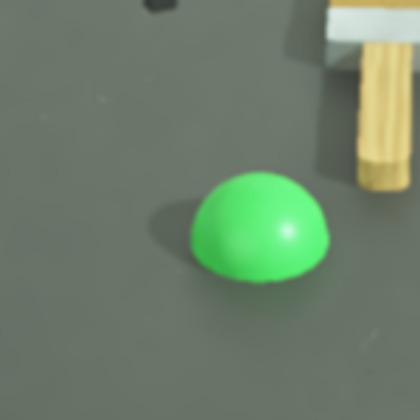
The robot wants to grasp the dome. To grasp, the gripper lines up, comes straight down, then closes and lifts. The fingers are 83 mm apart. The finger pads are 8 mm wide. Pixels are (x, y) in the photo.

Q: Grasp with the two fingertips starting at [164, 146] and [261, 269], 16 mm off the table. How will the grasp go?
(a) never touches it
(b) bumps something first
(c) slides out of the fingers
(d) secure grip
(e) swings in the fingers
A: c
